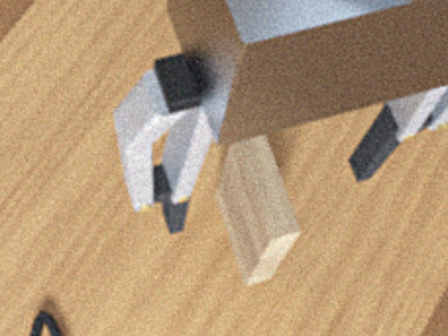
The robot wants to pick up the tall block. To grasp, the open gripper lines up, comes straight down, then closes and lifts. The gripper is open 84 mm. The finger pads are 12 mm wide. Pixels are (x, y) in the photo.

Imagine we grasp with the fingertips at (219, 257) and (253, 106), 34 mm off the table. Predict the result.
It slips out as the fingers close.
